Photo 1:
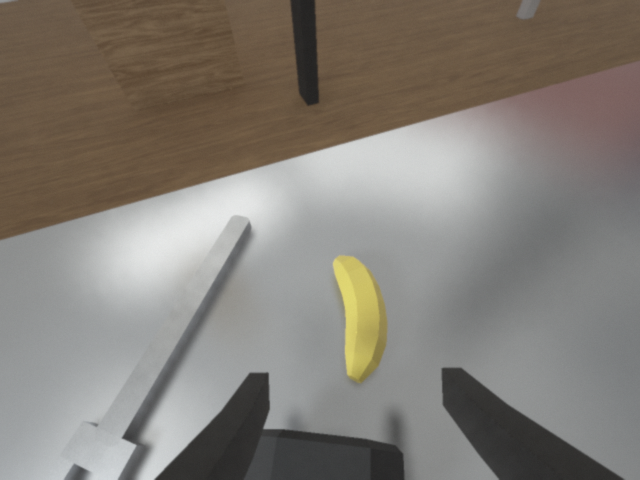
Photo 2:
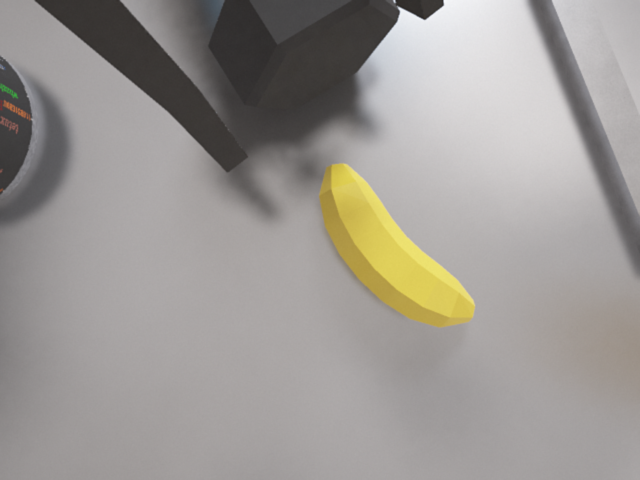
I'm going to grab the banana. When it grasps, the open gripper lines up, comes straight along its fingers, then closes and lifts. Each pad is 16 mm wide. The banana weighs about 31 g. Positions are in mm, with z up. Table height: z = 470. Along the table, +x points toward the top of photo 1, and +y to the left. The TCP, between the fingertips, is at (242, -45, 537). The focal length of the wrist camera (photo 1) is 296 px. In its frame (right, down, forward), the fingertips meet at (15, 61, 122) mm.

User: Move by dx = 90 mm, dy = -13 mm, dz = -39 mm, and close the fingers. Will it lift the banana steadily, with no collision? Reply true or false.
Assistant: false

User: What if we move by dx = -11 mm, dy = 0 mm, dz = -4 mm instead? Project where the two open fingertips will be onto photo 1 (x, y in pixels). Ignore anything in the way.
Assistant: (268, 424) and (446, 420)

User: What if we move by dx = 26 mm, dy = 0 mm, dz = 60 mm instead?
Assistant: (243, 261) and (481, 253)

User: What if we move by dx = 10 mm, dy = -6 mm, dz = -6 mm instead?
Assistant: (286, 369) and (445, 365)

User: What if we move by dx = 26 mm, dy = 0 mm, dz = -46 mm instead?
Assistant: (287, 354) and (407, 351)
